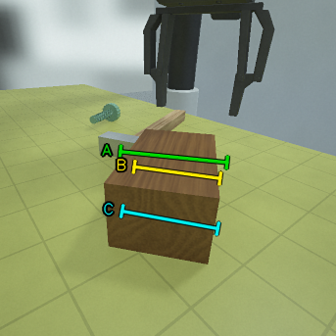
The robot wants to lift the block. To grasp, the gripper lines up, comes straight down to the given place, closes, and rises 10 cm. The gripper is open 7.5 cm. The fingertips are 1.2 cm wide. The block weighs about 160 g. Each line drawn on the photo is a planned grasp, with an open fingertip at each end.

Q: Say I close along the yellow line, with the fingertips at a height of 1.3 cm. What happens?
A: It's held firmly, and lifts cleanly.
